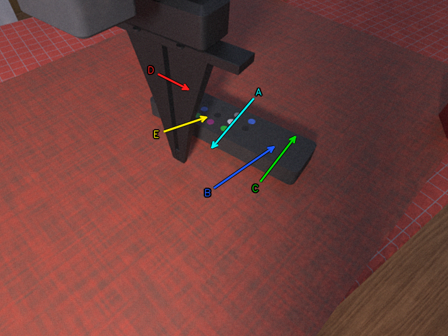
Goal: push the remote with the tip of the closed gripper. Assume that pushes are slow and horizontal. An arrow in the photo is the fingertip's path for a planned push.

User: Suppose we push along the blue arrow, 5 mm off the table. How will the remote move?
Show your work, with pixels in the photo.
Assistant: The push goes from (214, 187) to (273, 147).
In the photo, it goes mostly right.
The center of mass is at (227, 127).
The push's line passes below the center of mass.
Pushing right, below the center of mass, turns it counterclockwise.
Answer: It slides, and turns counterclockwise by about 20° (seen from above).
